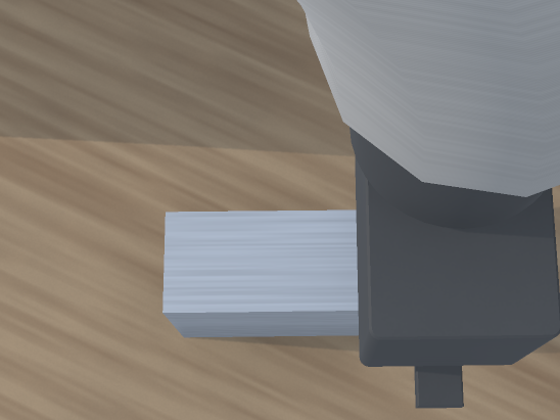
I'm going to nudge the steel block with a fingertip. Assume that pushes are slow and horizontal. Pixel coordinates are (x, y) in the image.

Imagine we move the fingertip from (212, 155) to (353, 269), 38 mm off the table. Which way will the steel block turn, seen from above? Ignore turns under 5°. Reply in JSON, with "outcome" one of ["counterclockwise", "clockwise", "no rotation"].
{"outcome": "clockwise"}
